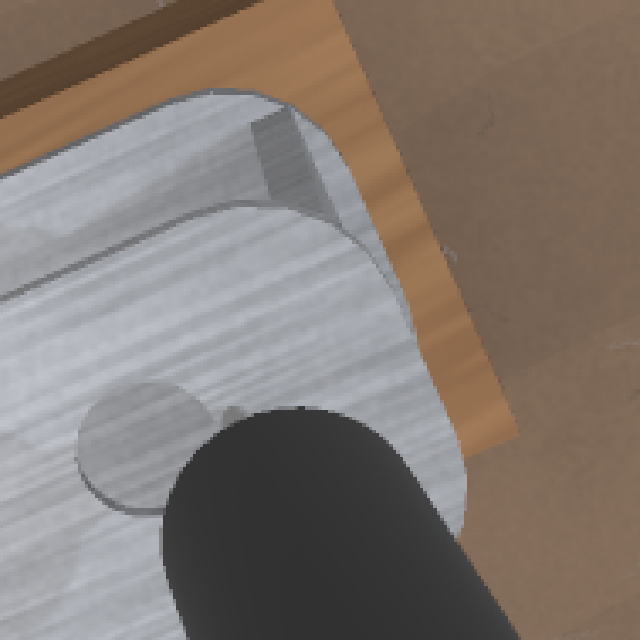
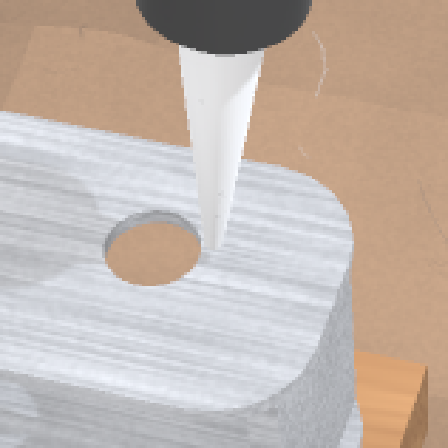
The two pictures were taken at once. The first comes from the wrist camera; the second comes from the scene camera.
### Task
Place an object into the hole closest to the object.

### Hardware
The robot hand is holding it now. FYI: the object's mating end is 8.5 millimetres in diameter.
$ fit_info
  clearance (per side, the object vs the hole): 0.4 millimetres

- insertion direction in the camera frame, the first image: [0.01, -0.35, 0.94]
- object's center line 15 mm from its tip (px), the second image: x=218, y=125
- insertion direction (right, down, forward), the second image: [0.02, 0.59, 0.81]
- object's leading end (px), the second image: x=213, y=242
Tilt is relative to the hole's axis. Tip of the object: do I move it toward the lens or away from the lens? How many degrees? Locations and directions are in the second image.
Away from the lens, 2°
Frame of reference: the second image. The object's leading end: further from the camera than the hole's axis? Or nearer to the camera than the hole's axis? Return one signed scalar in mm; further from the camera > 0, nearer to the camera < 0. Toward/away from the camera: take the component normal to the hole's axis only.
-2.2
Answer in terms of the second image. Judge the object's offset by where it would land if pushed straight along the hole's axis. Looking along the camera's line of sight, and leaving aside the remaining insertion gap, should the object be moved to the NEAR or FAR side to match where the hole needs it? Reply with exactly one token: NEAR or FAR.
FAR
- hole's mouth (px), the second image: x=152, y=247
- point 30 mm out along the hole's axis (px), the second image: x=119, y=17
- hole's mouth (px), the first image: x=147, y=449
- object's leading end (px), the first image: x=235, y=418
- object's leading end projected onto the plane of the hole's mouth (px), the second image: x=215, y=258
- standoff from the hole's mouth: 2.2 mm
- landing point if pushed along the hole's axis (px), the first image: x=233, y=407
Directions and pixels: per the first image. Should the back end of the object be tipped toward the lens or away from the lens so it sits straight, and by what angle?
Away from the lens, 5°
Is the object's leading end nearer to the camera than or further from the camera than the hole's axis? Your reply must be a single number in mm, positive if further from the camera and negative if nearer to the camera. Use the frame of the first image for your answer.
-1.8
